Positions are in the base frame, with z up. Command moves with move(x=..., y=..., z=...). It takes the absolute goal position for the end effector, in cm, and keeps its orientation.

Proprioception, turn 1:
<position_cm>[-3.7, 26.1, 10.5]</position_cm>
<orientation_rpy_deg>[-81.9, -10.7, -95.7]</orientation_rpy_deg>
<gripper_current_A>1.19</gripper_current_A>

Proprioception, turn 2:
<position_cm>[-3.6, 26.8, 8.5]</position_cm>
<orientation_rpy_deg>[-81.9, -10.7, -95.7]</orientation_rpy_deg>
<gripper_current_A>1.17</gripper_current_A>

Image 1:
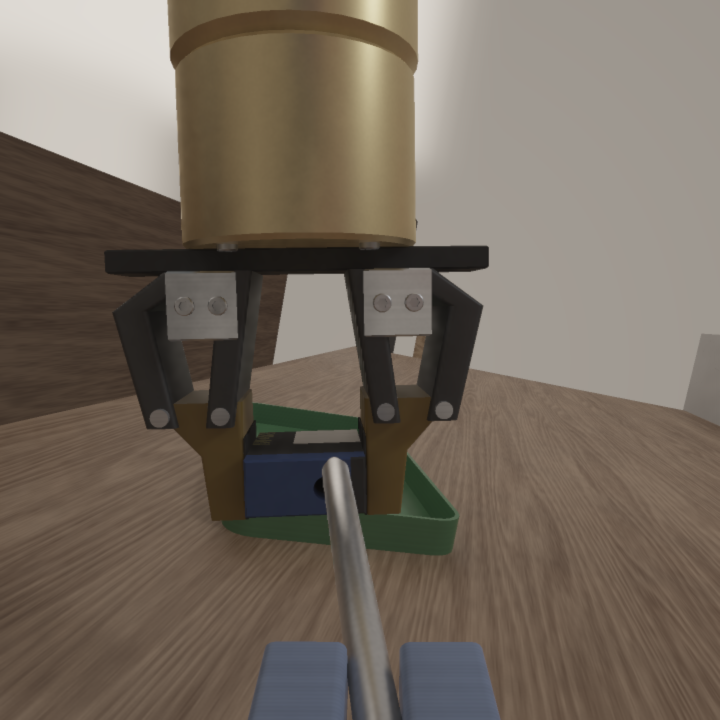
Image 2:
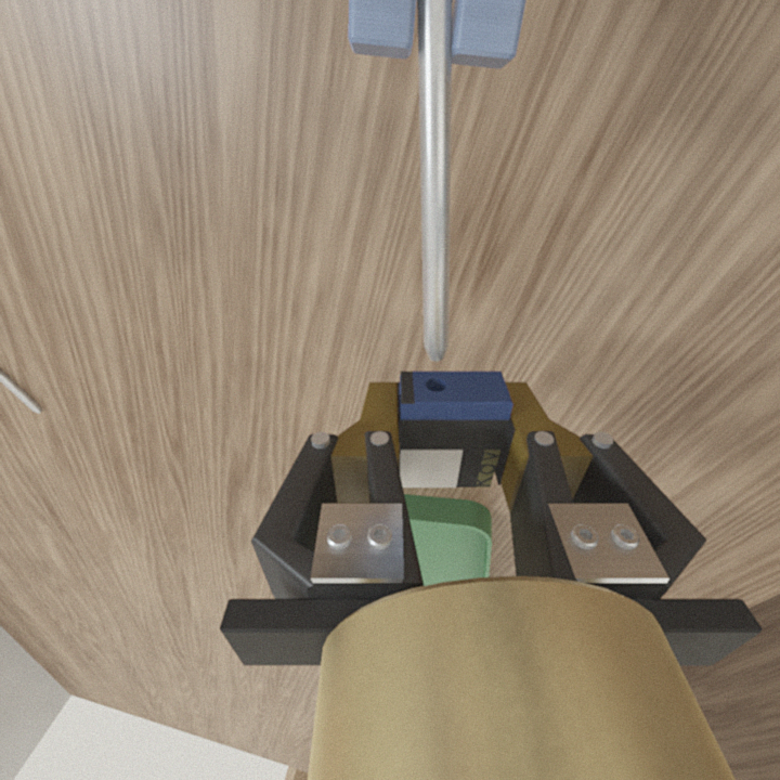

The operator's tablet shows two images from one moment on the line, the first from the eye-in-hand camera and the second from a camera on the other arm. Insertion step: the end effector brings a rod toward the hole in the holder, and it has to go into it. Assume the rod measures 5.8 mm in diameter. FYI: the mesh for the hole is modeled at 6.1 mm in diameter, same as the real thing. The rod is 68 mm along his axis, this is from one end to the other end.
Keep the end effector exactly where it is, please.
move(x=-3.6, y=26.8, z=8.5)
